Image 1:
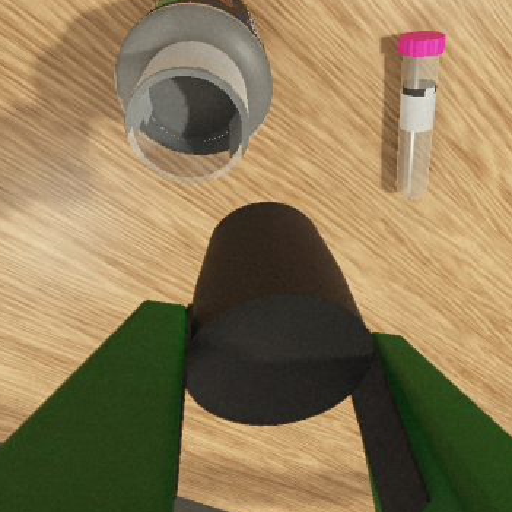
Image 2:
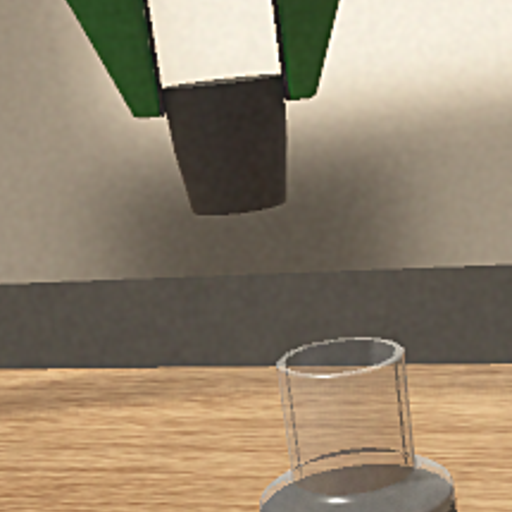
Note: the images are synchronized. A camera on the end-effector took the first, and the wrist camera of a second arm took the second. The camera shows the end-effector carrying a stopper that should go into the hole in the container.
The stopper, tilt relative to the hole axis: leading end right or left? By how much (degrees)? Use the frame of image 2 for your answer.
0°
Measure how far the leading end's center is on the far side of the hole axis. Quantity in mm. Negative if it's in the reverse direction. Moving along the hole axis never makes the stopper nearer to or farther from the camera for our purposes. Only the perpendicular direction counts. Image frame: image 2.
5.0
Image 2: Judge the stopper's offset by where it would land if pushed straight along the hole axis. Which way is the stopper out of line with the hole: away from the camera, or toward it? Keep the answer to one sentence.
It is out of line away from the camera.
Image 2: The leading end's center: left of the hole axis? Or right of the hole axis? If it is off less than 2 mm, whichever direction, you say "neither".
Left
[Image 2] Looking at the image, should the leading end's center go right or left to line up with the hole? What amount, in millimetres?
Right, 19.9 mm
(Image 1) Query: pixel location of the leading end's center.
(264, 249)
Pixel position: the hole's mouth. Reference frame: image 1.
(188, 129)
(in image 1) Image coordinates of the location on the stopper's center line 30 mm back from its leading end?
(279, 366)
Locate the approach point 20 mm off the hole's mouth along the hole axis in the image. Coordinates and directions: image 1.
(182, 162)
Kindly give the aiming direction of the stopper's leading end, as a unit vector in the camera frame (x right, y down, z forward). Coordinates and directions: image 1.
[-0.14, -0.52, 0.84]
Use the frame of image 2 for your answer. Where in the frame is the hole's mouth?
(340, 356)
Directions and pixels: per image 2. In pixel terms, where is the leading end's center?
(239, 206)
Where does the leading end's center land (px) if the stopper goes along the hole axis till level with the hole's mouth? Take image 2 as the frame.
(262, 360)
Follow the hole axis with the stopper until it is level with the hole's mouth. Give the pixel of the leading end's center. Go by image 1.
(254, 165)
